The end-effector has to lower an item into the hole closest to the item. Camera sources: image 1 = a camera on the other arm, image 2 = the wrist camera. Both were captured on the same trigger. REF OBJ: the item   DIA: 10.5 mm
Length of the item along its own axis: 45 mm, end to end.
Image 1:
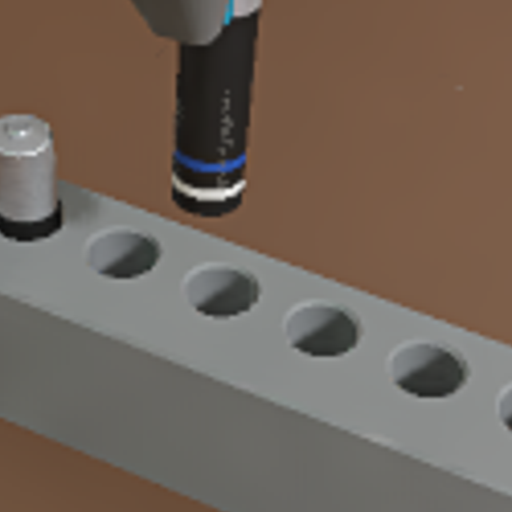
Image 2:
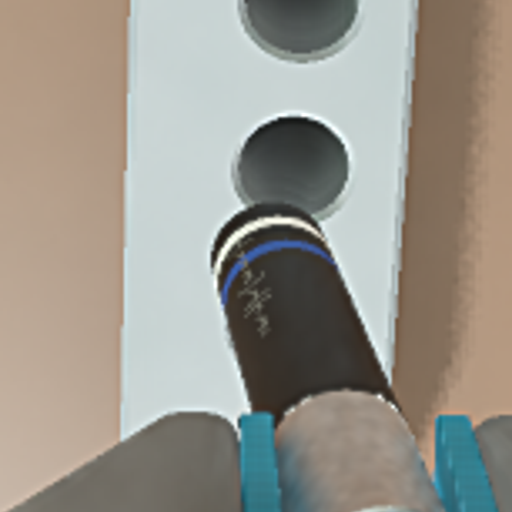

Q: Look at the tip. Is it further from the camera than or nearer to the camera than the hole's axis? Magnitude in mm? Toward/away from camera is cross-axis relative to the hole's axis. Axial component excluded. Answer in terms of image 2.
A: 1.6 mm nearer
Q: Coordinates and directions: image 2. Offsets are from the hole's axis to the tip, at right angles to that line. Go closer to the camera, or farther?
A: Farther.
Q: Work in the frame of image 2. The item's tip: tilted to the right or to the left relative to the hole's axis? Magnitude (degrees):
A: 7 deg left
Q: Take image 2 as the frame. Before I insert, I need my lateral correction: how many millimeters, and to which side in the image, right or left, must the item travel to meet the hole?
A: 3.3 mm, right
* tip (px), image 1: (206, 198)
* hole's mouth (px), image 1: (220, 288)
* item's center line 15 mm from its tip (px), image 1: (213, 106)
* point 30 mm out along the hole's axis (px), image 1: (225, 133)
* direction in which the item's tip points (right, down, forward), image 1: [-0.09, 0.68, 0.73]
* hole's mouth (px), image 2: (293, 170)
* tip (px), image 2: (268, 254)
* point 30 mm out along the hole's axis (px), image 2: (315, 323)
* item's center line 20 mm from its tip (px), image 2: (311, 375)
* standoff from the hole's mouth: 20.4 mm
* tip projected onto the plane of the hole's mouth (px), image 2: (260, 158)
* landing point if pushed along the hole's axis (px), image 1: (204, 299)
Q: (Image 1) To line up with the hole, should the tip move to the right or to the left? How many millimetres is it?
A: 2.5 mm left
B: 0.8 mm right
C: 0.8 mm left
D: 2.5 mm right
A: D
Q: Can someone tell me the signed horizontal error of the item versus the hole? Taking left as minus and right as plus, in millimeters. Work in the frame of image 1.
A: -2.5 mm
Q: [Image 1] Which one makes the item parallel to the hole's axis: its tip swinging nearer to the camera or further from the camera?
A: further
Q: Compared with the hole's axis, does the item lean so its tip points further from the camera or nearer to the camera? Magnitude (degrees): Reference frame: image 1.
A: 7 deg nearer
